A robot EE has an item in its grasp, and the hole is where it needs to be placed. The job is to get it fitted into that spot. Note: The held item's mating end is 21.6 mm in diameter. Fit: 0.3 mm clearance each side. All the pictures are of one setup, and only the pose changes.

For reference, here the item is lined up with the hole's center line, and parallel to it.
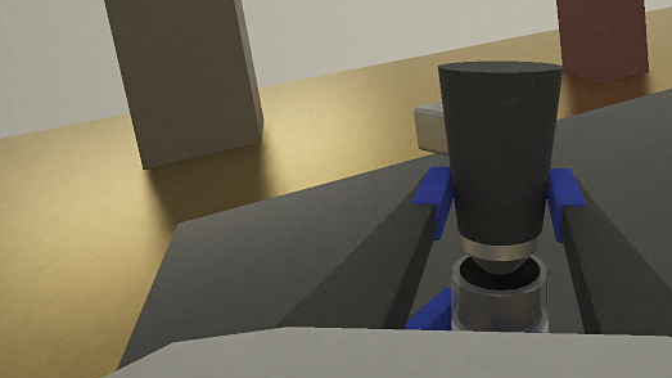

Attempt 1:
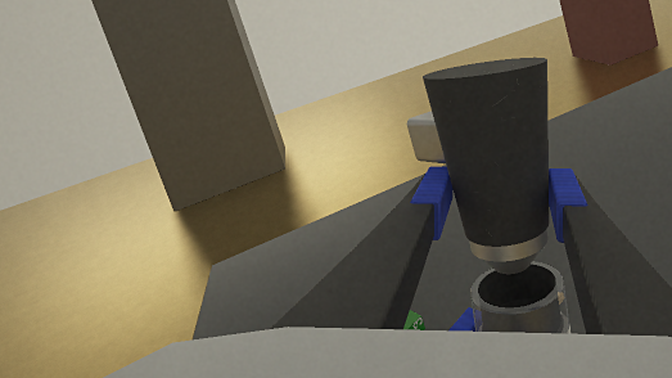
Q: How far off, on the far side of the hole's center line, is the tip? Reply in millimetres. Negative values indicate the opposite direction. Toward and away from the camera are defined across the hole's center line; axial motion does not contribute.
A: -3.4
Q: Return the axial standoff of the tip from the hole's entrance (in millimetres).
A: 7.3 mm
